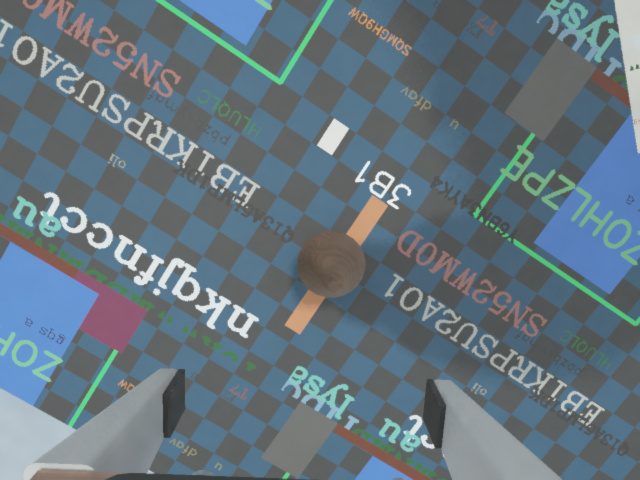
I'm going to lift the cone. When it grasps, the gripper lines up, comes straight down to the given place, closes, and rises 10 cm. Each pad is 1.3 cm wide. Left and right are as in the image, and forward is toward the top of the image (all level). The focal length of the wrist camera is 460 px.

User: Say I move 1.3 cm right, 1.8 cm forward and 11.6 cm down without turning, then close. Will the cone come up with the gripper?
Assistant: No.

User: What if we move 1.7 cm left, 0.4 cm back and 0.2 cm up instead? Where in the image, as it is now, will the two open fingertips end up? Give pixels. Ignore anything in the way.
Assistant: (127, 404) and (368, 413)

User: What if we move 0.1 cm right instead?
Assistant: (190, 387) and (429, 397)

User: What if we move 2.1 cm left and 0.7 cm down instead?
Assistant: (123, 378) and (352, 387)

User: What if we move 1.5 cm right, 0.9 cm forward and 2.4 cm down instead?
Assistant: (247, 330) and (452, 338)

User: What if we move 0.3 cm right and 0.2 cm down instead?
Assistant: (195, 385) and (431, 395)

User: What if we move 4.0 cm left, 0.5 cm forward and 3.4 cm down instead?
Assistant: (101, 329) and (295, 338)

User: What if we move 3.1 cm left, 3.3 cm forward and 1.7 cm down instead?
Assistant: (96, 266) and (319, 276)
